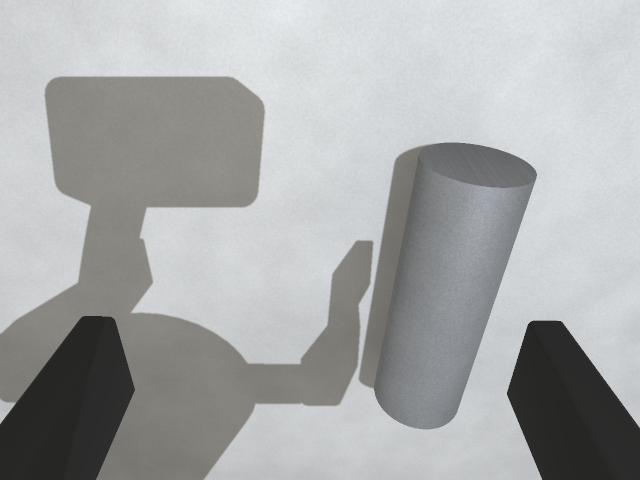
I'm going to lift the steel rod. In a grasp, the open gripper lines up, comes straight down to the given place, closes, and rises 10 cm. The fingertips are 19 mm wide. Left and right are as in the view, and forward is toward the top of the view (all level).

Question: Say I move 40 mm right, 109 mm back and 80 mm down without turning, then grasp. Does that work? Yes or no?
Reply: No

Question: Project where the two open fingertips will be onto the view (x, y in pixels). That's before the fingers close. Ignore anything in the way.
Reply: (332, 403) and (492, 405)

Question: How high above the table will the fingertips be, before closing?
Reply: 9 mm
